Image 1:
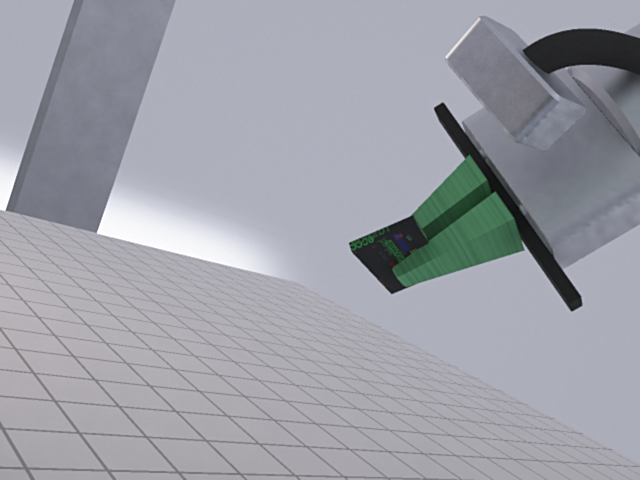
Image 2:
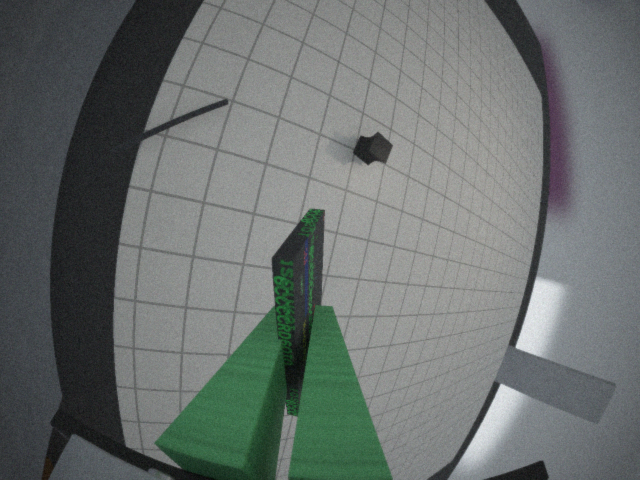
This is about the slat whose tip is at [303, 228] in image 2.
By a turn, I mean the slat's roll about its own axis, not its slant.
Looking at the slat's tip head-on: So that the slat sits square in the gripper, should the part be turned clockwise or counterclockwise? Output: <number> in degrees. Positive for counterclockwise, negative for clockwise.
9
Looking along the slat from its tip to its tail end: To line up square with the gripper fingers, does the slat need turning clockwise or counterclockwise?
counterclockwise
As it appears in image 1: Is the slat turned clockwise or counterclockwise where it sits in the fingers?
clockwise
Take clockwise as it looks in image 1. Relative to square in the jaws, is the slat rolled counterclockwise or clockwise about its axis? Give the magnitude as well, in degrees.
clockwise, 9°
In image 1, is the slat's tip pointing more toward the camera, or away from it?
toward
